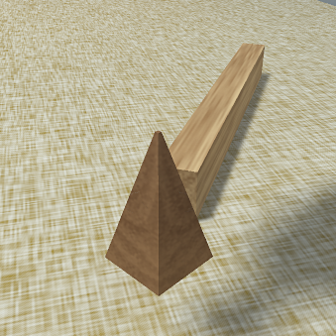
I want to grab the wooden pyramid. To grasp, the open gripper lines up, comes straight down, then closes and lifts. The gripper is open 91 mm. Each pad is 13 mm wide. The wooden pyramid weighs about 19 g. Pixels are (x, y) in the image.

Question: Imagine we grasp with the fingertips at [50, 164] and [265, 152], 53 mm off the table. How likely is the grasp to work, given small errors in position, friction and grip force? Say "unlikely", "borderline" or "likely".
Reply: likely
